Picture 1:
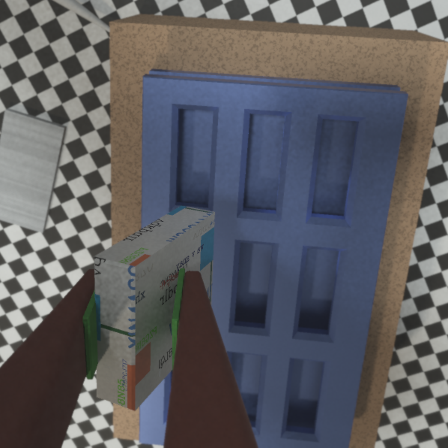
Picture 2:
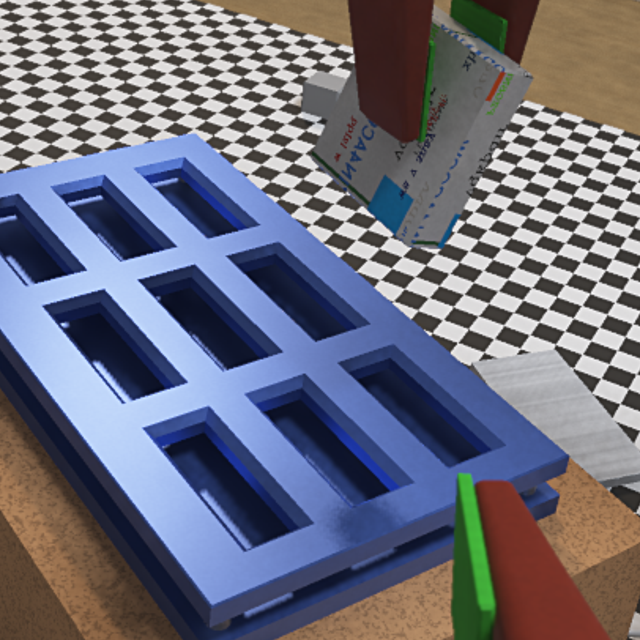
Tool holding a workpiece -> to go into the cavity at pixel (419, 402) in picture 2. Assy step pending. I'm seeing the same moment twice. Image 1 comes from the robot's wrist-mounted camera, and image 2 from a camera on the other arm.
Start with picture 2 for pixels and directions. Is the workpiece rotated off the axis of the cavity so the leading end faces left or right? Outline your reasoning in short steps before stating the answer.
Leading end at (373, 203)
30 mm back along its center line: (437, 78)
If it were straight, that would be at (391, 73)
The difference has a component of 45.2 px right
At about 5.01 px/mm, that's 45.2 / 5.01 = 9.0 mm
Its tail end leans asin(9.0 / 30) = 17° that way, so its leading end points left
Answer: Left
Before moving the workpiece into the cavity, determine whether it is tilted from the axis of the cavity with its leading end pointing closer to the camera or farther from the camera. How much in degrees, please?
Closer, 11°
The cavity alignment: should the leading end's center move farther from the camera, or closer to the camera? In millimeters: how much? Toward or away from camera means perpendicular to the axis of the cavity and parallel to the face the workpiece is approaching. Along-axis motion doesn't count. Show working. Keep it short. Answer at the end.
Picture 2: leading end at (373, 203), cavity at (419, 402)
Picture 1: leading end at (197, 266), cavity at (193, 161)
Let g be the gap along the axis, d the offset away from picture 2's camera, and s the offset to the right in picture 2
s ≈ -16.3 mm
In picture 2 it looks 38.7 mm out along the axis: 0.79 g + 0.61 d + 0.02 s = 38.7
In picture 1 it looks 27.2 mm out along the axis: 0.34 g + 0.86 d - 0.38 s = 27.2
Solving: g = 44.0 mm, d = 7.0 mm
Answer: Closer, 7.0 mm
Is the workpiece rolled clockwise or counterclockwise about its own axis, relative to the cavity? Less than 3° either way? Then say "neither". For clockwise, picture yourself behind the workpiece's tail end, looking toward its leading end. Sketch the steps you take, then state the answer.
Across its leading end, its midline runs from (327, 162) to (422, 248)
Matched to the cavity, that would run from (329, 163) to (420, 248)
So it's rolled about 2° counterclockwise
Answer: neither
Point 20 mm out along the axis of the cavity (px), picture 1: (185, 181)
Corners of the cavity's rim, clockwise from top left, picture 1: (177, 109), (212, 112), (207, 210), (174, 207)
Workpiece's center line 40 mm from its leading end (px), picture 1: (115, 334)
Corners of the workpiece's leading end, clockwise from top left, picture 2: (312, 160), (342, 164), (437, 249), (407, 247)
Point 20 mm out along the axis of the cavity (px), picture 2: (432, 328)
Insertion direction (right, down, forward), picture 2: [-0.10, 0.86, 0.49]
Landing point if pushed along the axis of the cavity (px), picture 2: (349, 371)
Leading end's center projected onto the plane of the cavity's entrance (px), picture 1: (211, 205)
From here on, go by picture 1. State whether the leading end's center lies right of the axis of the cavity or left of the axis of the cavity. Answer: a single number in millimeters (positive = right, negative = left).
+10.9
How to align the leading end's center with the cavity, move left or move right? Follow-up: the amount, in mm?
Left, 10.9 mm
